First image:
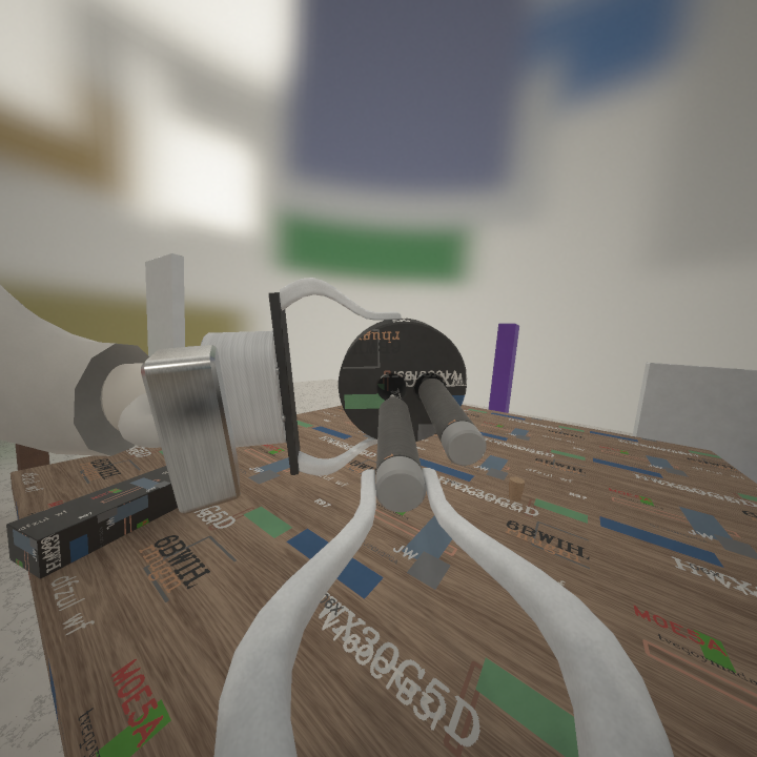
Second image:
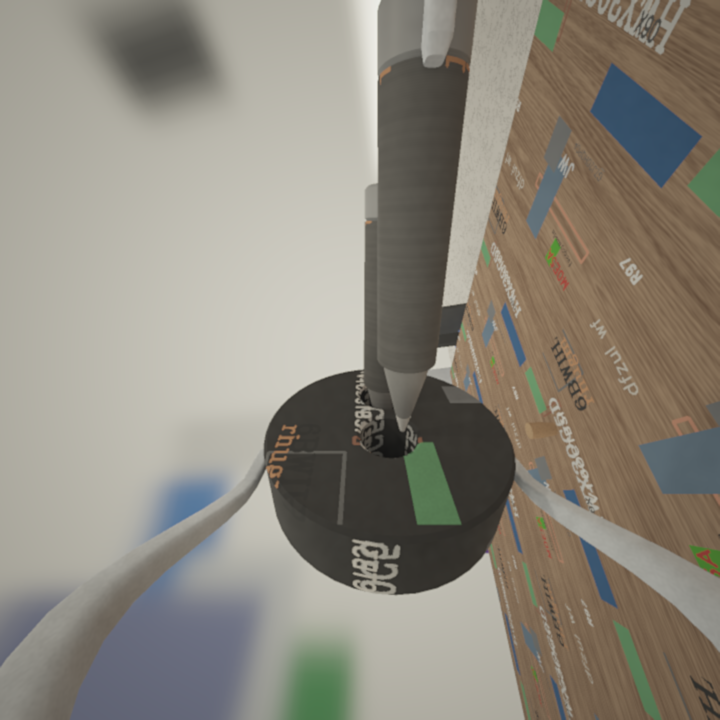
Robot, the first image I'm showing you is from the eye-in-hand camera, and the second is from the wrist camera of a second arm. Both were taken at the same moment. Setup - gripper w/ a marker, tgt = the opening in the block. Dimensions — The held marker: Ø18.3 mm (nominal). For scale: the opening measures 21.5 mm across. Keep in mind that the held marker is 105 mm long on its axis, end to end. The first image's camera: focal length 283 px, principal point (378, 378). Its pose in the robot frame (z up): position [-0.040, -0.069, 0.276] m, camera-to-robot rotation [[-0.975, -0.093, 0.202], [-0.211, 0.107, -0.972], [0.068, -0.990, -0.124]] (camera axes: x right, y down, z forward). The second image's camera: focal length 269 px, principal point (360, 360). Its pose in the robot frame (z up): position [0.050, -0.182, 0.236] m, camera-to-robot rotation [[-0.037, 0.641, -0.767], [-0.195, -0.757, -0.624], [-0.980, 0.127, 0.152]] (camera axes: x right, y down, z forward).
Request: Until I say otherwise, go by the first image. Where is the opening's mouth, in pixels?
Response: (391, 388)
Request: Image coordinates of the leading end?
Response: (392, 395)
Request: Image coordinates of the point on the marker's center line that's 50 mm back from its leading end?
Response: (395, 426)
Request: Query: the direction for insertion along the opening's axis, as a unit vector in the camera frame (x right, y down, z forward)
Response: [-0.03, -0.30, 0.95]
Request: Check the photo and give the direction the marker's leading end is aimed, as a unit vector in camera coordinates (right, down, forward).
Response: [0.02, -0.27, 0.96]
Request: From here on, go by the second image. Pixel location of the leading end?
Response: (402, 429)
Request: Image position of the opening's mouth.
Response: (388, 434)
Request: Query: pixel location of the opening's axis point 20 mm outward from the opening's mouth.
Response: (391, 387)
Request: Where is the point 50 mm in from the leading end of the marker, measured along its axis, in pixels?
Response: (409, 295)
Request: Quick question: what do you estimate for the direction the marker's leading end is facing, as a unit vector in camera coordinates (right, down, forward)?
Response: [0.03, 0.88, 0.47]
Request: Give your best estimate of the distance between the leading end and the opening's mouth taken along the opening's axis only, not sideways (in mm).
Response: 2 mm
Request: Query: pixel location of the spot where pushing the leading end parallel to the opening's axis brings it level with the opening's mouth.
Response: (402, 433)
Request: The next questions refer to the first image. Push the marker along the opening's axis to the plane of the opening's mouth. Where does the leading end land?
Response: (392, 394)
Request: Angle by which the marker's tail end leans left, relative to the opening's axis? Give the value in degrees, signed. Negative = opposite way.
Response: 2
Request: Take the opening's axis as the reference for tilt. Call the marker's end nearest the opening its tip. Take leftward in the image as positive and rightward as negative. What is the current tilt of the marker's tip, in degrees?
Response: -2°
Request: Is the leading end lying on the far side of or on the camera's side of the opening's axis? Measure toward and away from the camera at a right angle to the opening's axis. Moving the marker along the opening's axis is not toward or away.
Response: Far side
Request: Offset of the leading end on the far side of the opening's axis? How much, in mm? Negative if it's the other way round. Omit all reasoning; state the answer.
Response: 5
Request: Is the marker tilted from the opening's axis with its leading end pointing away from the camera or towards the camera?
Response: Away
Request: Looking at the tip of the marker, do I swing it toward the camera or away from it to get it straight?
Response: Toward
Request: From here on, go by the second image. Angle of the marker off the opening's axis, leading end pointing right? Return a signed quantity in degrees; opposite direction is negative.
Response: 1
